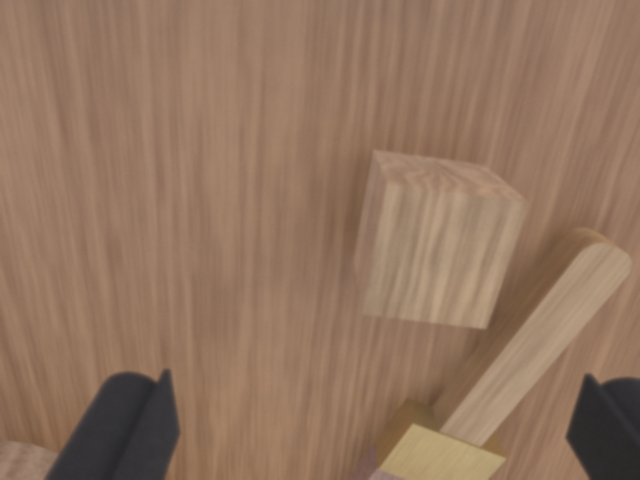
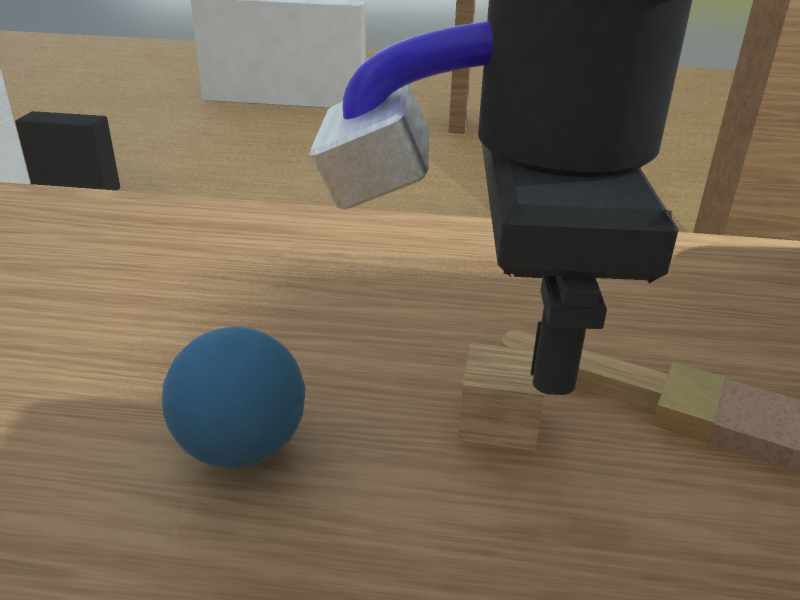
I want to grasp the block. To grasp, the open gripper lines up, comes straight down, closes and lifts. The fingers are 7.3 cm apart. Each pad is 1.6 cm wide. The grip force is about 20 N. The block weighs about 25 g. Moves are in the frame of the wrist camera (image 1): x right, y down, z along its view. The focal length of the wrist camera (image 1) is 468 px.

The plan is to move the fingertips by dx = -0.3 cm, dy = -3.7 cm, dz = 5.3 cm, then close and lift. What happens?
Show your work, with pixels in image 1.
Open fingertips: (221, 216) and (467, 218)
Their height above the table: 1.0 cm
Way in: a finger hits the block at (517, 233).
Answer: A finger hits the block on the way in.

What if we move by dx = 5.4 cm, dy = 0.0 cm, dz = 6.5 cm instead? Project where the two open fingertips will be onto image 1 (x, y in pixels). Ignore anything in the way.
(405, 331) and (631, 334)

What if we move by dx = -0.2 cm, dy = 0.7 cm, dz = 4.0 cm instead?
(213, 374) and (483, 377)
